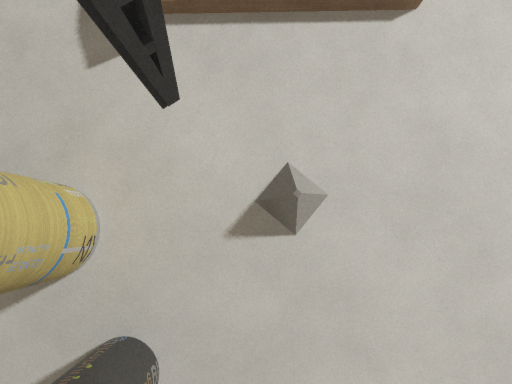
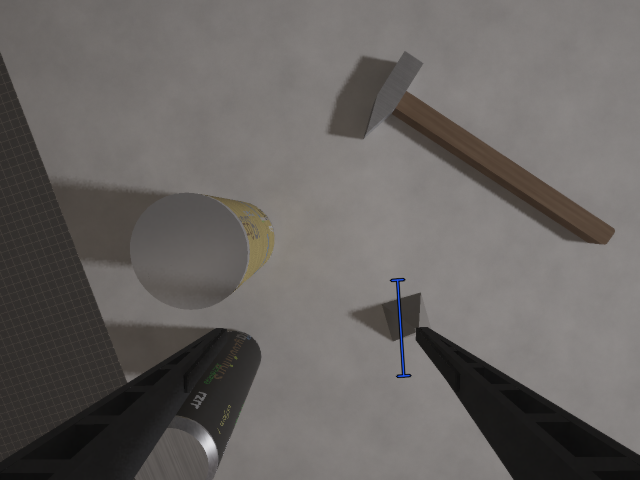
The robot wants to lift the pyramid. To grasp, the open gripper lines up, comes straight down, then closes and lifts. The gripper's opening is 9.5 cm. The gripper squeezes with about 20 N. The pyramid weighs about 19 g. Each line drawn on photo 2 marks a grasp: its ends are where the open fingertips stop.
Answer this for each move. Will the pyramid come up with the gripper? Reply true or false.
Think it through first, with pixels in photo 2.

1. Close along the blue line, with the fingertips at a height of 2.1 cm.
Open fingertips: [397, 280] and [403, 375]
Way in: clear.
The fingers overlap it by 0.3 cm from their tips.
They meet a corner or a slope.
That's too steep for friction to hold.
Answer: false
